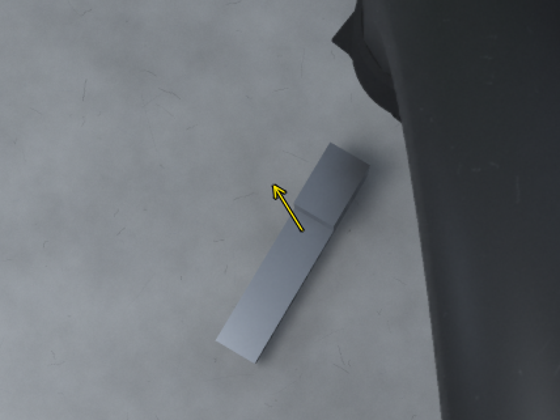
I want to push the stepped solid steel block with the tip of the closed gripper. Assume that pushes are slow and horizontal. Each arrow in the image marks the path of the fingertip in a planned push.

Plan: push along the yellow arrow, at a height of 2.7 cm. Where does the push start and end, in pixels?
From [302, 230] to [274, 186]

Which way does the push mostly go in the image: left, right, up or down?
up

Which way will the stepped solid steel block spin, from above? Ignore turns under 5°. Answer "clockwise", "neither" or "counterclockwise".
neither
